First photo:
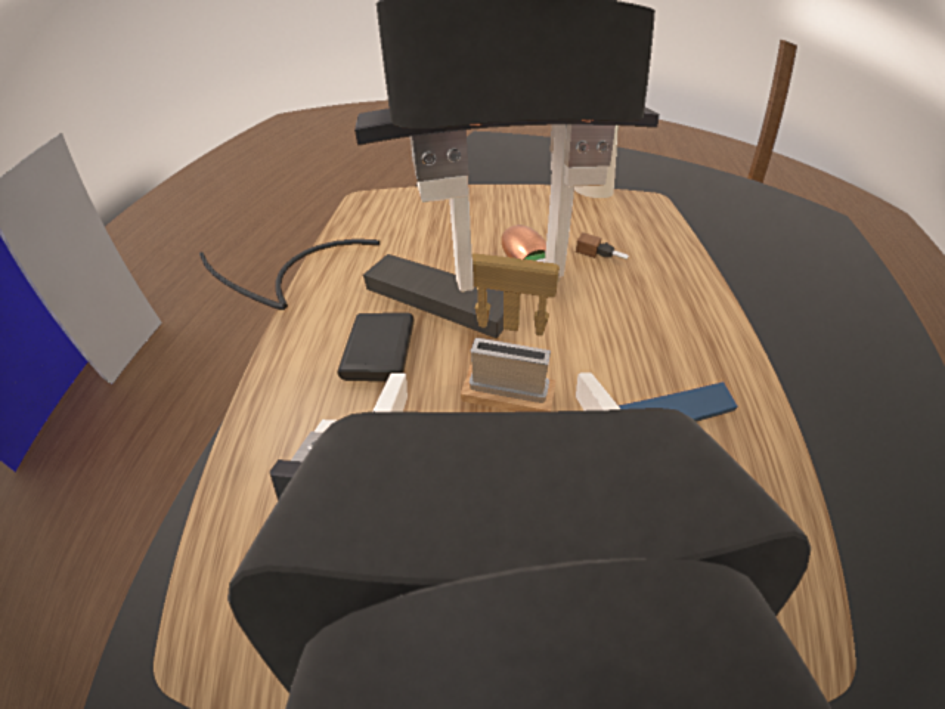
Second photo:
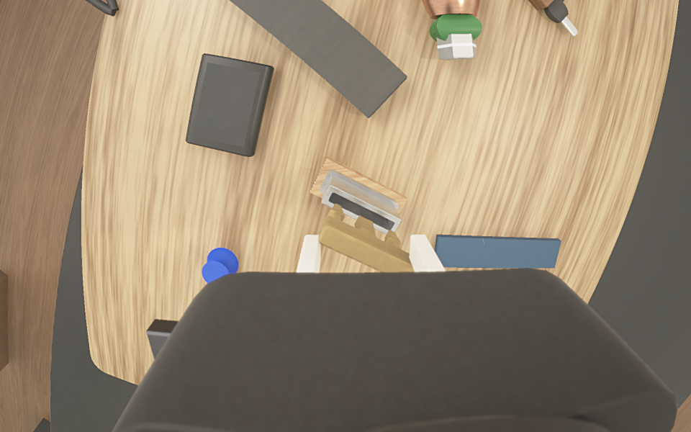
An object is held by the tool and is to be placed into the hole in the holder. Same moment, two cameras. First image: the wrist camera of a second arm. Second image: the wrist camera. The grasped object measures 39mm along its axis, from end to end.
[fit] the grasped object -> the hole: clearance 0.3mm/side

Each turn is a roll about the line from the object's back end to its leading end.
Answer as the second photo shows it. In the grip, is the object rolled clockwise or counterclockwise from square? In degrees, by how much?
Clockwise, 26.7 degrees
